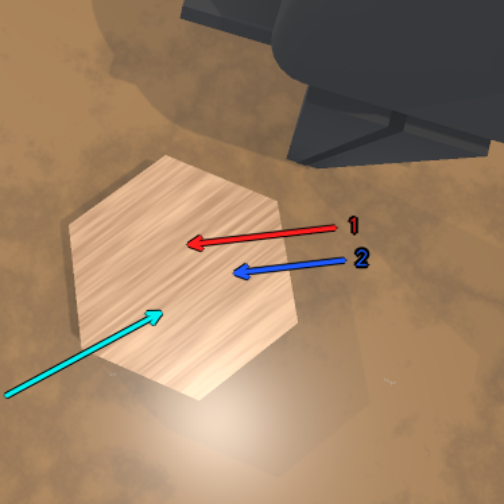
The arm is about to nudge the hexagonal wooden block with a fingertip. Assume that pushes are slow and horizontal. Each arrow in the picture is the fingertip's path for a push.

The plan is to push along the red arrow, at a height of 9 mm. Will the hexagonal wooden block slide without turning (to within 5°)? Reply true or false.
false
